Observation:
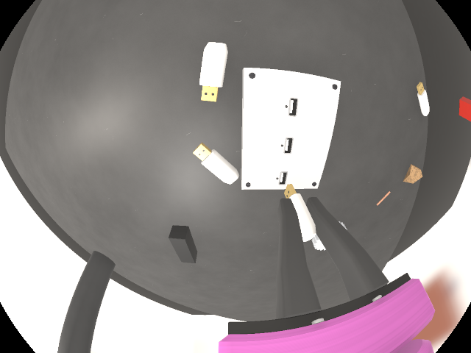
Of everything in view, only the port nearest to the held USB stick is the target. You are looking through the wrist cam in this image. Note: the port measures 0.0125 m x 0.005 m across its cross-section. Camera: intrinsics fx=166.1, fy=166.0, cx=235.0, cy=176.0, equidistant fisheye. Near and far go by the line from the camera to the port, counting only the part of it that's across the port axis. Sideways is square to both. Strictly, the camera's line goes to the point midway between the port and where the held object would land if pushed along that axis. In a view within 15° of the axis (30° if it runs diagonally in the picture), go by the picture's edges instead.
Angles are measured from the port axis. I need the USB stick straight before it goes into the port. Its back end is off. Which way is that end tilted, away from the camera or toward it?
Away from the camera.
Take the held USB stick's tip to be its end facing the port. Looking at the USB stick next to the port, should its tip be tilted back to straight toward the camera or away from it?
Its tip should be tilted back away from the camera.
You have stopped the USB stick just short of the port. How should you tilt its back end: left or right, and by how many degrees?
Left, 3°
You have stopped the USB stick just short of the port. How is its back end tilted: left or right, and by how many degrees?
Right, 3°
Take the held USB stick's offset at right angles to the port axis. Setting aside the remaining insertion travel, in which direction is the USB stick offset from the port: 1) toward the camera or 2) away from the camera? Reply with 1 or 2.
2
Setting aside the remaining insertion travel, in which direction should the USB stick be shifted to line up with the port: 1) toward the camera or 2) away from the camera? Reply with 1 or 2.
1
